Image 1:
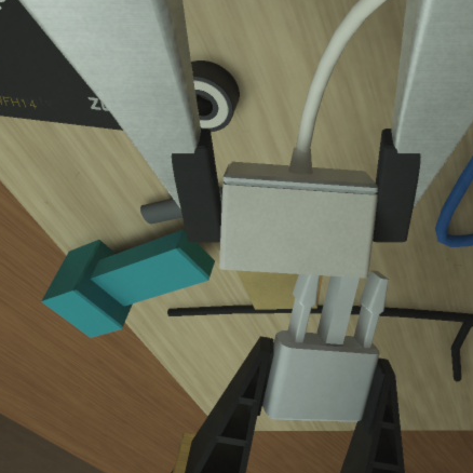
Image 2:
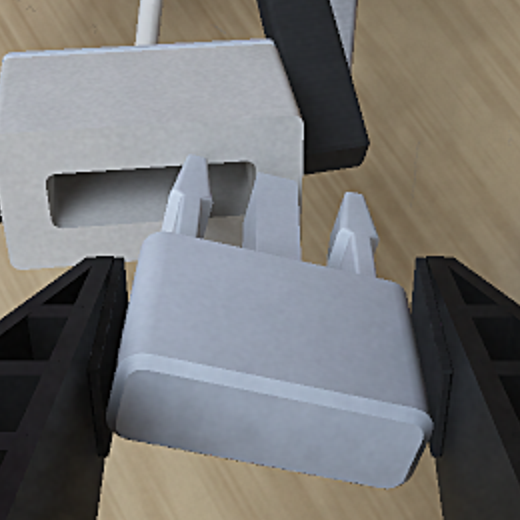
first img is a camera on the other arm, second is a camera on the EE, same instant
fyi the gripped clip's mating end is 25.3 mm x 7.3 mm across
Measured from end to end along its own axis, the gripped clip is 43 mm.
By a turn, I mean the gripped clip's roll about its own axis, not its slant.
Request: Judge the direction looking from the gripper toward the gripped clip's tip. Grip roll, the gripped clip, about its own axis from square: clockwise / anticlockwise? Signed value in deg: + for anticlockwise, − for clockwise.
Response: -15
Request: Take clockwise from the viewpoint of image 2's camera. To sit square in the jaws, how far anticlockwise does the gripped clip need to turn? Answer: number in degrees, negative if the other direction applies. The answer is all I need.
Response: 15
